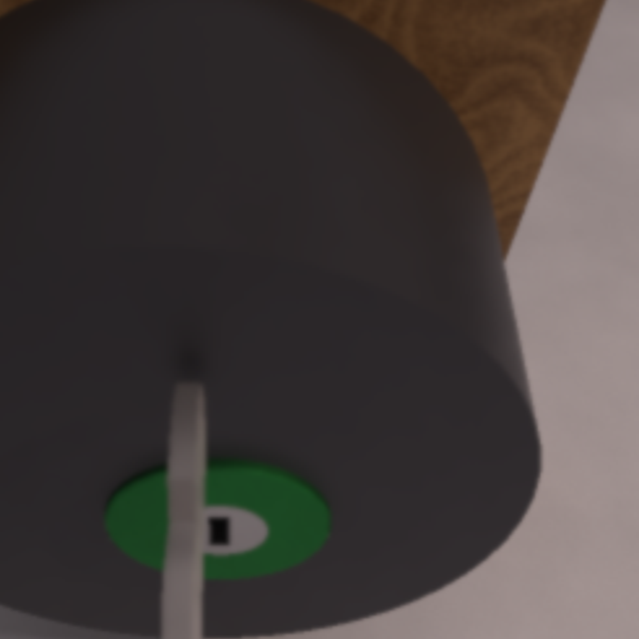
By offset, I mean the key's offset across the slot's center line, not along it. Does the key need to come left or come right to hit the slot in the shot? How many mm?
Right, 4 mm
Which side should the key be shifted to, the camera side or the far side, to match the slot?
The far side, 31 mm.
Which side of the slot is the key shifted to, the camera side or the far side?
The camera side, 31 mm.
